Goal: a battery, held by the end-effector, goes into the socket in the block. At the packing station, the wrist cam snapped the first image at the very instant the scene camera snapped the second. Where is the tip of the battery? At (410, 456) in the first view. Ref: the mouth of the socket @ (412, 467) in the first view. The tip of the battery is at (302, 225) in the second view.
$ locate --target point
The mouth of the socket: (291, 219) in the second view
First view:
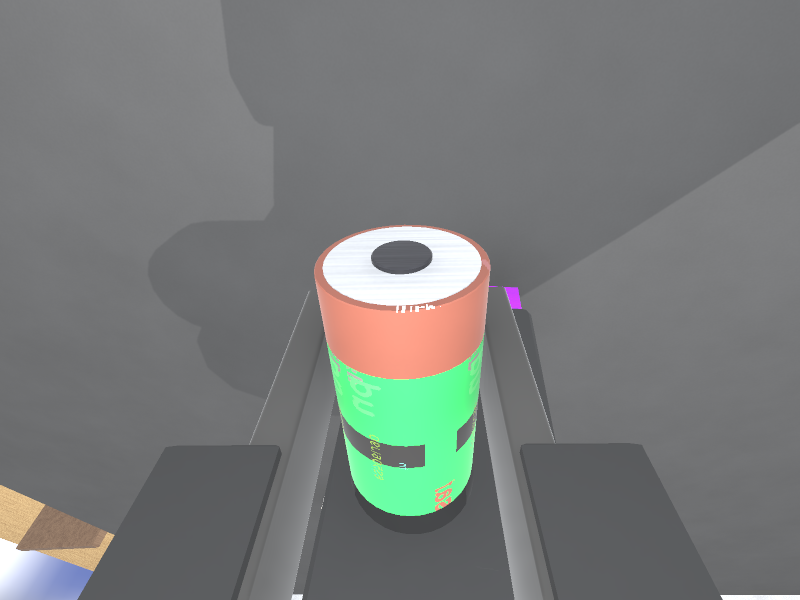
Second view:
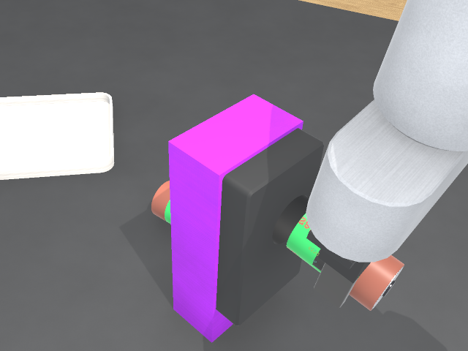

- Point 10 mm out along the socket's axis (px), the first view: (413, 451)
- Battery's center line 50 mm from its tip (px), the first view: (404, 307)
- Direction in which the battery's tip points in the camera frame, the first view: [0.03, 0.82, 0.57]
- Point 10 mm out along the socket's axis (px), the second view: (303, 228)
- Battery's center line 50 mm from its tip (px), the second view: (371, 276)
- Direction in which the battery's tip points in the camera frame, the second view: [-0.75, -0.55, 0.35]
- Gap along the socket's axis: 8.6 mm
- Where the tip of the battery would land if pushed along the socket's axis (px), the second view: (291, 218)
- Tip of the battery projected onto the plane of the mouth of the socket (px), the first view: (410, 471)

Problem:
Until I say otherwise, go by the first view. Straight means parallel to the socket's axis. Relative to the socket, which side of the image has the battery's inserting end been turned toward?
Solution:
Right

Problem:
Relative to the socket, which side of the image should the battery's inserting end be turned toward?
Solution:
Left

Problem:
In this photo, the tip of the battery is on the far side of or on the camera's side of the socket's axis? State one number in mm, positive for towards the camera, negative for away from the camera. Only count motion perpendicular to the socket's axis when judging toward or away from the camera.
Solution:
1.0

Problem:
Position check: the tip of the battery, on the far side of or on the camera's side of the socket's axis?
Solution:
Camera's side

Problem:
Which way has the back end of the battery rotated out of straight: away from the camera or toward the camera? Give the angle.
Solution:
Away from the camera, 9°

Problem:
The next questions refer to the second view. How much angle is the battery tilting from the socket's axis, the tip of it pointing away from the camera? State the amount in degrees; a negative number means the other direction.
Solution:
-9
